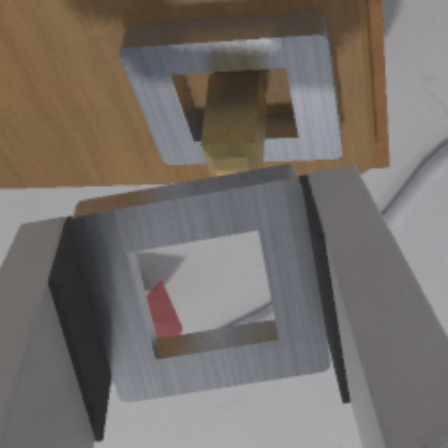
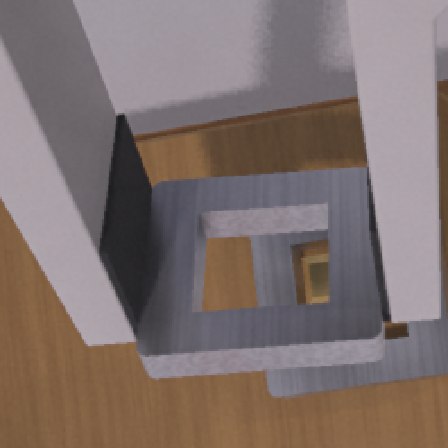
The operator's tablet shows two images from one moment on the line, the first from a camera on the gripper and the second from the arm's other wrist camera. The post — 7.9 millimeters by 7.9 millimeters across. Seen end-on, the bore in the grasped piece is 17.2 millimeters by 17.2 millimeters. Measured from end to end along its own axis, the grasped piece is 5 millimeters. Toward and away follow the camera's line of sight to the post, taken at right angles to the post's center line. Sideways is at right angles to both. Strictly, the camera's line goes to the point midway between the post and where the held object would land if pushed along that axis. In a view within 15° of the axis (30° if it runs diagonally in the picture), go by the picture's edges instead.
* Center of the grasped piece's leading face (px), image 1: (204, 277)
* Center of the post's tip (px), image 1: (231, 167)
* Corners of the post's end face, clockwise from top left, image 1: (211, 158), (245, 157), (251, 176), (217, 177)
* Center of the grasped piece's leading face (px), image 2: (268, 281)
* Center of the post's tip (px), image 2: (326, 278)
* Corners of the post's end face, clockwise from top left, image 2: (308, 264), (341, 259), (345, 292), (312, 297)
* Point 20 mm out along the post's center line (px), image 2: (279, 253)
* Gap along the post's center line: 16.4 mm
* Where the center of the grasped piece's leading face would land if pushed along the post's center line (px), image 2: (309, 299)
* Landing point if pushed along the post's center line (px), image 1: (214, 178)
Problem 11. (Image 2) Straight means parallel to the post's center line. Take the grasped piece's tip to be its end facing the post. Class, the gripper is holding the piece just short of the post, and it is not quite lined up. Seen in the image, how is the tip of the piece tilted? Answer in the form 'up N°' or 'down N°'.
down 32°
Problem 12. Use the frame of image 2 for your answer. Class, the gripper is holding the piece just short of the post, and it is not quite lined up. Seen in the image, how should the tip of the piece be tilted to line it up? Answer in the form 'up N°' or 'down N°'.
up 32°
